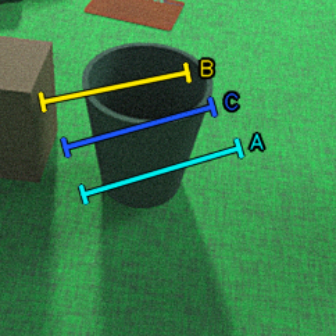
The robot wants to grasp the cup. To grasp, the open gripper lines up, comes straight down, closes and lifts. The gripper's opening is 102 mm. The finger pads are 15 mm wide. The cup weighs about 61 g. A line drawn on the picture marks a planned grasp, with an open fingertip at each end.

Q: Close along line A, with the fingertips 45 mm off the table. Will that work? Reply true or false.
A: false
